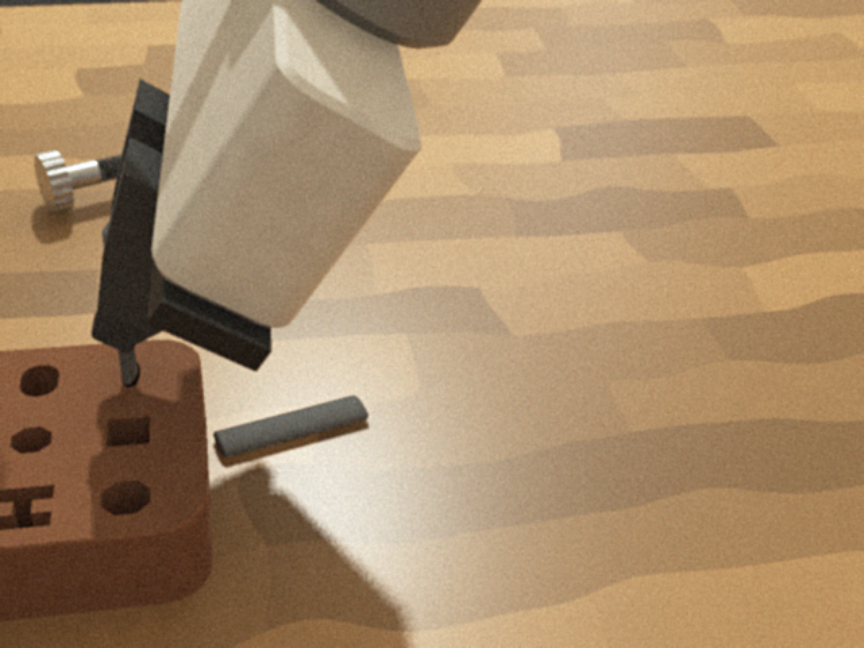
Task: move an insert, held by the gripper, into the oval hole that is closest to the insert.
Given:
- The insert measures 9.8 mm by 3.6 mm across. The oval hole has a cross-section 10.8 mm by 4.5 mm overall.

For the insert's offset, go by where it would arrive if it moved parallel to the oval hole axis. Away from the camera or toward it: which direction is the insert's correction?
Away from the camera.

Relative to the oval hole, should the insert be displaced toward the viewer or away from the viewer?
Away from the viewer

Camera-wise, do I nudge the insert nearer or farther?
farther
